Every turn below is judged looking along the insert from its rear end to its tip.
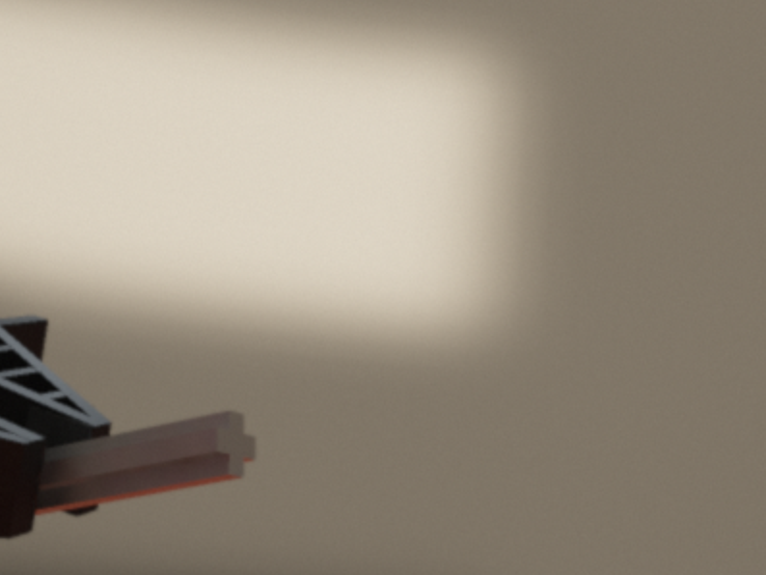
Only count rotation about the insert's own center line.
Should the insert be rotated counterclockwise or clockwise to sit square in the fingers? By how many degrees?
Clockwise, 18°
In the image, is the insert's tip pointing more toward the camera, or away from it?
Toward
